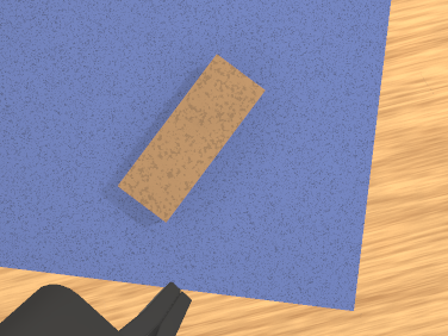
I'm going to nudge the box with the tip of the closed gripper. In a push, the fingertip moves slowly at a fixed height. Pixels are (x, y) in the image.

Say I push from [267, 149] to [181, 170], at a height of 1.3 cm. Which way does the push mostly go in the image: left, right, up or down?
left

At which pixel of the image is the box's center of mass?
[192, 138]

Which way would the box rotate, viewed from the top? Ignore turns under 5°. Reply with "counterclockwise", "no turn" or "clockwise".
clockwise
